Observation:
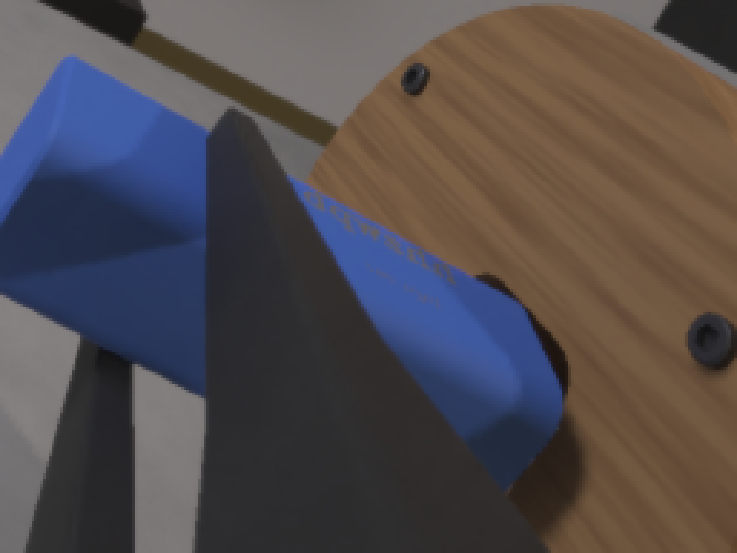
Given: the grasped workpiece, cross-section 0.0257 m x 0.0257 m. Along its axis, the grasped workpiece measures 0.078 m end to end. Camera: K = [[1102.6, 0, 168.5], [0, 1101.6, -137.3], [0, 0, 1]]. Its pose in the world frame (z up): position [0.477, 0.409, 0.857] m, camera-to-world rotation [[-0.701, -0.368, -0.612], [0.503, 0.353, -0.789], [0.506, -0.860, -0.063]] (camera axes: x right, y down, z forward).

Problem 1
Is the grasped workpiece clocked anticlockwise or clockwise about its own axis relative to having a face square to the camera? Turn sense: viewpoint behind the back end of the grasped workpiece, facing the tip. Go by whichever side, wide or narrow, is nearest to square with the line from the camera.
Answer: Clockwise
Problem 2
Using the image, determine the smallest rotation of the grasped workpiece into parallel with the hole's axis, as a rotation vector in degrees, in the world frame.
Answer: [0, 1, 10]
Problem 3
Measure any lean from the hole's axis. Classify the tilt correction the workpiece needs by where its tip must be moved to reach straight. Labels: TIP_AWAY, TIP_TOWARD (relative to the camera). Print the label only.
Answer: TIP_AWAY
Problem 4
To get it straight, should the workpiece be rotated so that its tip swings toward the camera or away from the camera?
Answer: Away from the camera
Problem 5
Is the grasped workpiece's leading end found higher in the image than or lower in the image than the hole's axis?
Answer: Lower
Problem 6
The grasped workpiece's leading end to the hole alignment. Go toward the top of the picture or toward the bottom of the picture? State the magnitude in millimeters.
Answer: 2.2 mm up
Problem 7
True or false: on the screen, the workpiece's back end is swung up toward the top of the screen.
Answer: True
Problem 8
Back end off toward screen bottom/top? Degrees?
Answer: Toward screen top, 4°
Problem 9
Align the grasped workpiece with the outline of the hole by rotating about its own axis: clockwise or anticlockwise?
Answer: Anticlockwise
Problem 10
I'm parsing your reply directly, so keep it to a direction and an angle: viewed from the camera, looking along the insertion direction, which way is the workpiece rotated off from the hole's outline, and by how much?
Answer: clockwise 9°
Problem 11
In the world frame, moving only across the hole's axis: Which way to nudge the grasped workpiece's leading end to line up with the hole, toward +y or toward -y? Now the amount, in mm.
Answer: 9.4 mm -y
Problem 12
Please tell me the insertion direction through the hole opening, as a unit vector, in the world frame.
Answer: [-0.94, 0.34, 0.00]
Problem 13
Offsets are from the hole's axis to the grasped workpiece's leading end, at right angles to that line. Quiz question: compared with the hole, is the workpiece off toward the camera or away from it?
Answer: Toward it
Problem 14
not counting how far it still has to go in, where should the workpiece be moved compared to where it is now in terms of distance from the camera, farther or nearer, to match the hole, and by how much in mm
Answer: farther, 10.0 mm
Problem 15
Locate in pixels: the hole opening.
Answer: (478, 389)
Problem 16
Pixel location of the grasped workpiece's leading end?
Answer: (491, 412)
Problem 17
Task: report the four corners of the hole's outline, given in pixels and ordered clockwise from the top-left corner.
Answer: (480, 257), (585, 371), (475, 544), (388, 404)
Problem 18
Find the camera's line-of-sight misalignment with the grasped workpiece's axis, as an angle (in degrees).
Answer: 57
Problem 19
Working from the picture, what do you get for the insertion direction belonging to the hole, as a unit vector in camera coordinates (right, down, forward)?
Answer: [0.83, 0.47, 0.30]
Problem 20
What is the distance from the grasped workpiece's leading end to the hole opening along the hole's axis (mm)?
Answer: 5.5
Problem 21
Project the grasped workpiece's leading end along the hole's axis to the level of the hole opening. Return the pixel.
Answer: (519, 424)
